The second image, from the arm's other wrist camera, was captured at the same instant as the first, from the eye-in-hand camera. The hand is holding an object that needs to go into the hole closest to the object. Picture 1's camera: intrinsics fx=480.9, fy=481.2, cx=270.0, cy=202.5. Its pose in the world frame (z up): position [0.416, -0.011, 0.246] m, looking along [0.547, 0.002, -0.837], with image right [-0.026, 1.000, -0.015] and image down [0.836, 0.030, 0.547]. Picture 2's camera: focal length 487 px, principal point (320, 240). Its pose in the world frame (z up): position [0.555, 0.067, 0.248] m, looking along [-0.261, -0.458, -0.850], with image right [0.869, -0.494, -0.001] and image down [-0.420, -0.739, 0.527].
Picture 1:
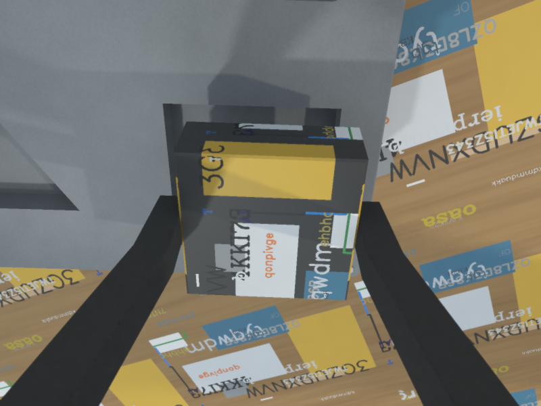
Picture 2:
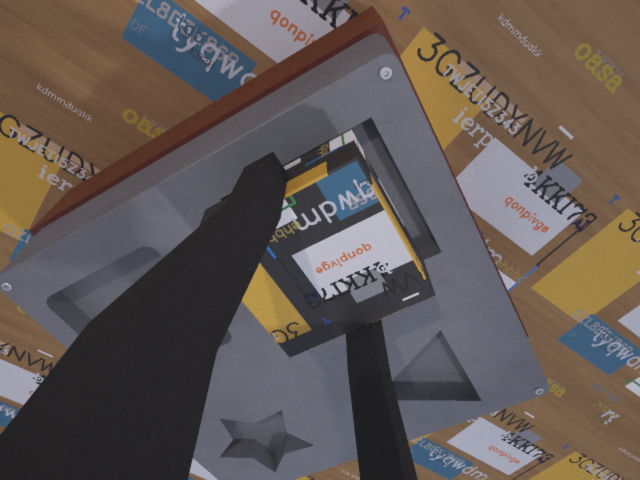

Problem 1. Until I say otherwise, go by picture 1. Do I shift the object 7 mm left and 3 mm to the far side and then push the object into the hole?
Yes. It's already straight, so go ahead.
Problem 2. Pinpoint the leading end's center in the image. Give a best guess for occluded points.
(270, 195)
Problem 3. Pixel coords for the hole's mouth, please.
(251, 183)
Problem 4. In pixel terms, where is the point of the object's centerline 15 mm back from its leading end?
(269, 220)
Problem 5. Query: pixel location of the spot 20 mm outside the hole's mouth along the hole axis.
(249, 211)
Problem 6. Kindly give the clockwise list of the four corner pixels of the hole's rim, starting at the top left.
(162, 103), (341, 108), (325, 249), (177, 244)
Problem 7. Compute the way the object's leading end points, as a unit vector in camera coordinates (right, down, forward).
[0.03, -0.56, 0.83]
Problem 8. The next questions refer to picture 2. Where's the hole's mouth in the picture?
(334, 226)
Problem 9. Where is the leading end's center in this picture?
(318, 233)
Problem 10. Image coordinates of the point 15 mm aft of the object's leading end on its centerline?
(318, 257)
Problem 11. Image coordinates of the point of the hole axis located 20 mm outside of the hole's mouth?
(335, 255)
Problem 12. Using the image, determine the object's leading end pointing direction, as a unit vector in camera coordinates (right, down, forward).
[-0.02, -0.53, 0.85]
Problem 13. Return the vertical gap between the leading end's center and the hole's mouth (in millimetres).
14
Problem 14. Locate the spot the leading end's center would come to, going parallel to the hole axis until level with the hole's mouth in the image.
(318, 215)
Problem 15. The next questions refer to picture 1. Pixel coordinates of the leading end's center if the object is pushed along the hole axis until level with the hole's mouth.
(271, 176)
